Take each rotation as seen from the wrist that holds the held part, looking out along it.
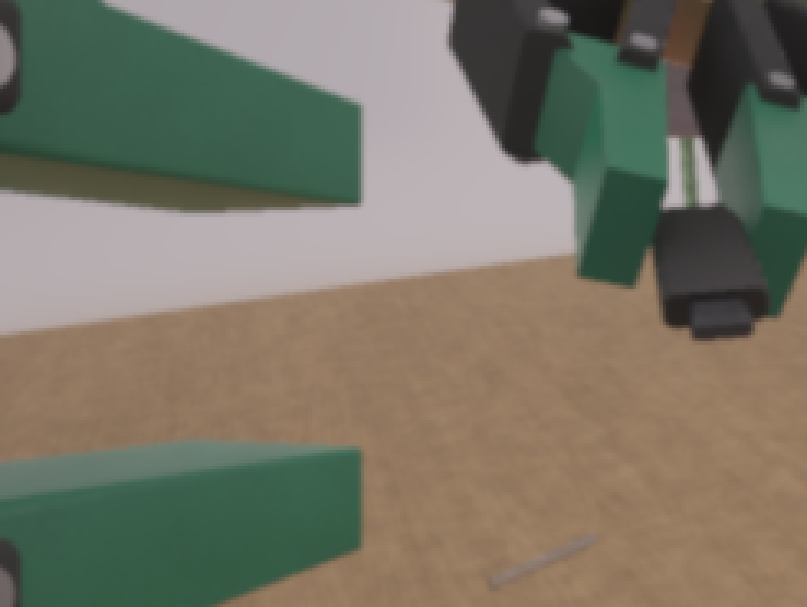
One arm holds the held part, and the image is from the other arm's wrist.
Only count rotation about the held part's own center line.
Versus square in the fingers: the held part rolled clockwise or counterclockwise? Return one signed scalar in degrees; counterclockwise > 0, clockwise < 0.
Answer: -18.5
